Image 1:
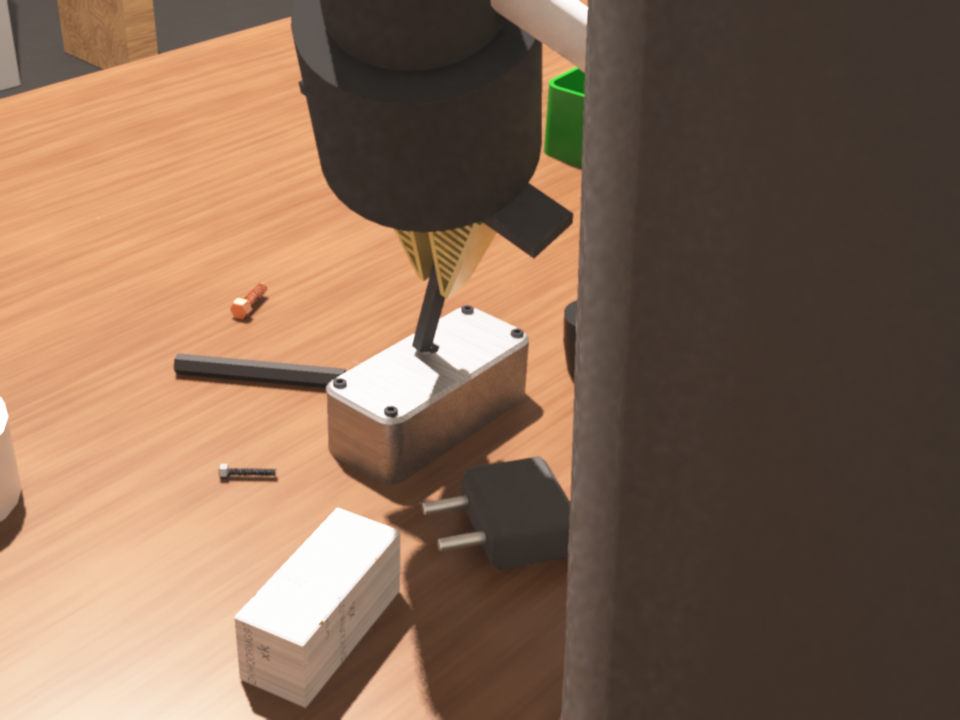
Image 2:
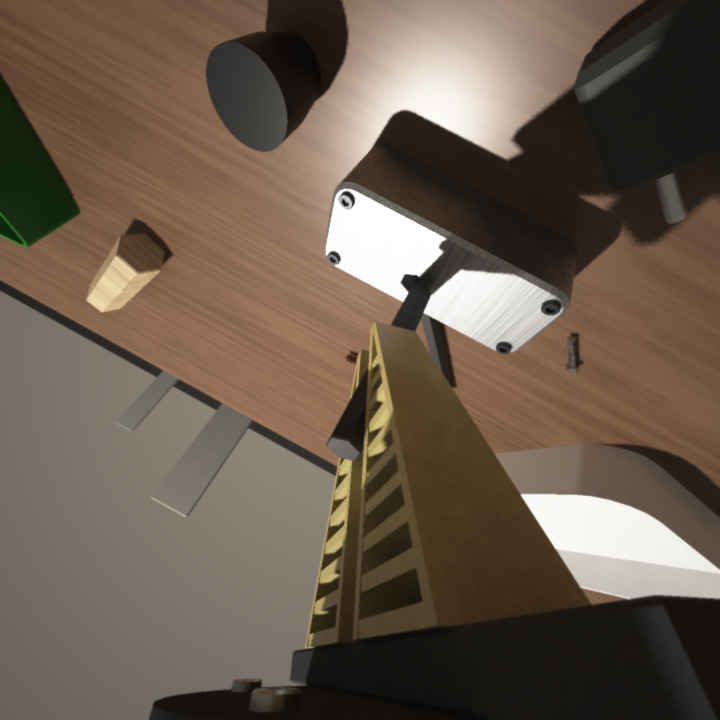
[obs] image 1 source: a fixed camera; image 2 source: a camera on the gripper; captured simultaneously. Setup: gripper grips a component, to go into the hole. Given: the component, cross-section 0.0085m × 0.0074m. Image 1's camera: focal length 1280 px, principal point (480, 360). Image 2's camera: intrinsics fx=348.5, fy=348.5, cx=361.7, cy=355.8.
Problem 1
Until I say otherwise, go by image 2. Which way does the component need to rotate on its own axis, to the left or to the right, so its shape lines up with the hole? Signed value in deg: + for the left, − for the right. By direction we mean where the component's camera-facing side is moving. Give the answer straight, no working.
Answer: 0

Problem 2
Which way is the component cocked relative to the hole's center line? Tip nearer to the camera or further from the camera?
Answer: further

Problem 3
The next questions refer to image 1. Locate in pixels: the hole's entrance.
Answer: (428, 347)

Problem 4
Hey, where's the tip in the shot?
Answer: (422, 346)

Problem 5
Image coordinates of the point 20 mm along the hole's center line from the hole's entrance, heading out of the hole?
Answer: (429, 301)

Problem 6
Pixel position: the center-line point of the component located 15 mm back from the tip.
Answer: (430, 316)

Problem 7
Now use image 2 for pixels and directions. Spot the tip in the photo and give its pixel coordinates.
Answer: (419, 293)

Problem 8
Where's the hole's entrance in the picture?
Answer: (412, 283)

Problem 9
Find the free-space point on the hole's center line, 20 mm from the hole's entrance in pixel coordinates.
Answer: (391, 323)

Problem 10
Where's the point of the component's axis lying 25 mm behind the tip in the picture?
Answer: (399, 333)

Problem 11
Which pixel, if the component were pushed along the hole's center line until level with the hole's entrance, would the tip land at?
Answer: (422, 288)

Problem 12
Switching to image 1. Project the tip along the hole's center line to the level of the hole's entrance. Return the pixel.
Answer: (421, 351)

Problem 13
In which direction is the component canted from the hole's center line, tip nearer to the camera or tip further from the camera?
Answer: further

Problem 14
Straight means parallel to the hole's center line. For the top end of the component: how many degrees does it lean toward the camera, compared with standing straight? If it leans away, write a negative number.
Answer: +9°
